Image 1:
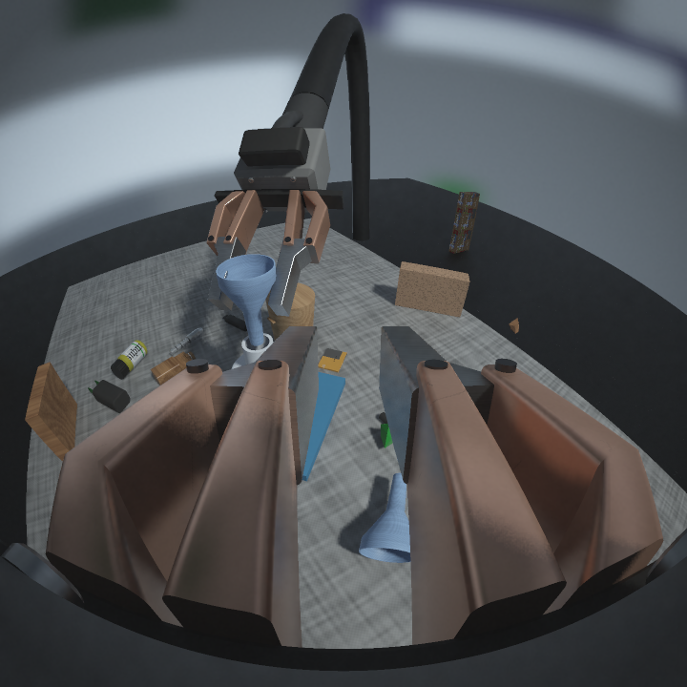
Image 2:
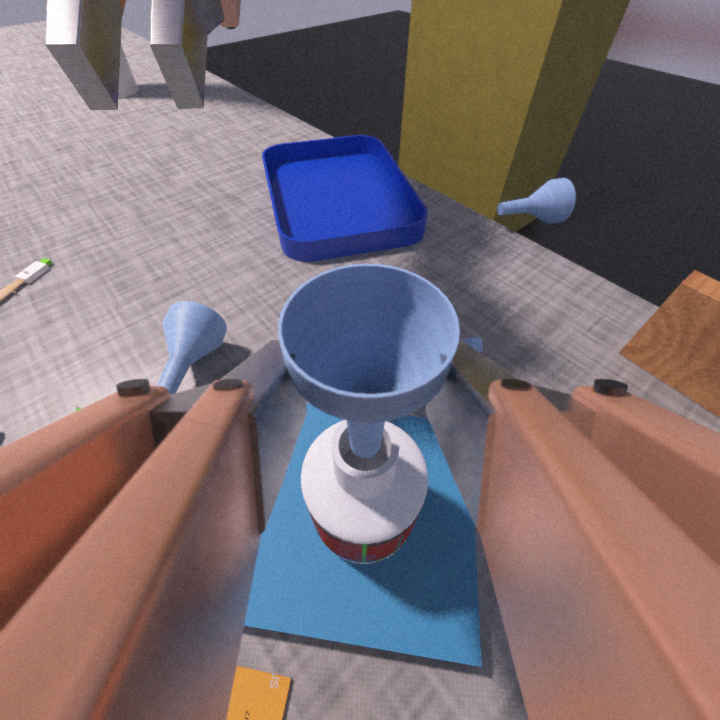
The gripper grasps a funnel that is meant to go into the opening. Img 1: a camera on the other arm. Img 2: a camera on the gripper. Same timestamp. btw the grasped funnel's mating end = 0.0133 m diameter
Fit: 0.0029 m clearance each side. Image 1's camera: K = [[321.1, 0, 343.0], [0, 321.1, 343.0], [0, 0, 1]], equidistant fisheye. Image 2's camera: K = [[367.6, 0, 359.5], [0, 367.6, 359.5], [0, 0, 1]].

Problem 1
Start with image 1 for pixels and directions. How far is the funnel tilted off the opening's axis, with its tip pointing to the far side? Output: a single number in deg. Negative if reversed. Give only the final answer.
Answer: 0
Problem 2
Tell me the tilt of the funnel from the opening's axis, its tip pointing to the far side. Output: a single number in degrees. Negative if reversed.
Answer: 0
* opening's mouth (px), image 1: (257, 342)
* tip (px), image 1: (257, 341)
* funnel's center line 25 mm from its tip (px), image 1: (252, 314)
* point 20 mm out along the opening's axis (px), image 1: (253, 321)
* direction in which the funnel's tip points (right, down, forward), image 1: [-0.03, 0.77, 0.63]
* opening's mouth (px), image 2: (365, 444)
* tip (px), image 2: (365, 443)
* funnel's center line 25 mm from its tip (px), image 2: (366, 408)
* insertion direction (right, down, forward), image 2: [0.00, 0.61, 0.79]
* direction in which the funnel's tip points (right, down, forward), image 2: [0.00, 0.61, 0.79]
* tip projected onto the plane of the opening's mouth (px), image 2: (365, 444)
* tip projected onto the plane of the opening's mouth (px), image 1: (257, 342)
